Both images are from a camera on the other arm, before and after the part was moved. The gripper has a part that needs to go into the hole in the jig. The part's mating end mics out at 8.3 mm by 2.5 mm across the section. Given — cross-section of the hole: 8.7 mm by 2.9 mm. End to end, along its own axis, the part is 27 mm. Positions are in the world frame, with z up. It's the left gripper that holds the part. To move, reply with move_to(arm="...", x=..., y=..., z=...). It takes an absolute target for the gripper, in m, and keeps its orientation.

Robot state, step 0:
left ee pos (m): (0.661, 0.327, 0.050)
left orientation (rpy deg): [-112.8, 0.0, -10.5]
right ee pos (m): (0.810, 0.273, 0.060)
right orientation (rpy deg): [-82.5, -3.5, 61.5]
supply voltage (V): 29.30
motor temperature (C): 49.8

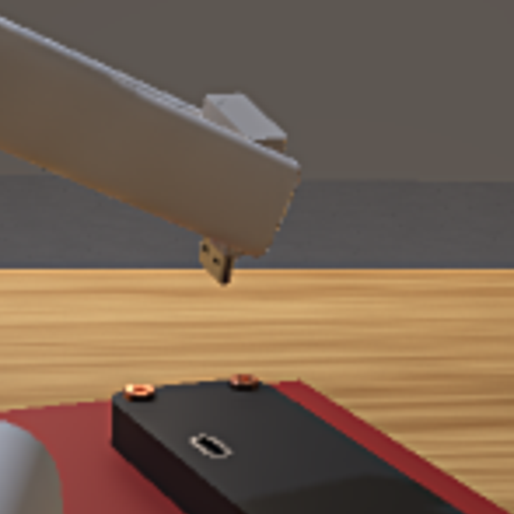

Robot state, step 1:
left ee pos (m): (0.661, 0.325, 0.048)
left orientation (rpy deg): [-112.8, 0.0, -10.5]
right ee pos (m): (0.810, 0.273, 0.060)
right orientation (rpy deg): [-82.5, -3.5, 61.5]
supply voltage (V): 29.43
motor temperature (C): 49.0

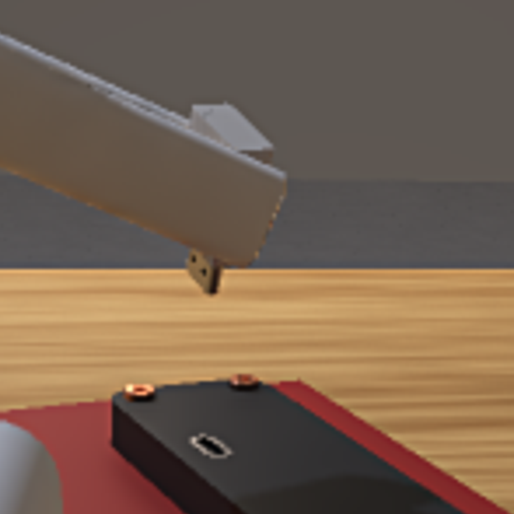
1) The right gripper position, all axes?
(0.810, 0.273, 0.060)
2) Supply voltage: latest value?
29.43 V
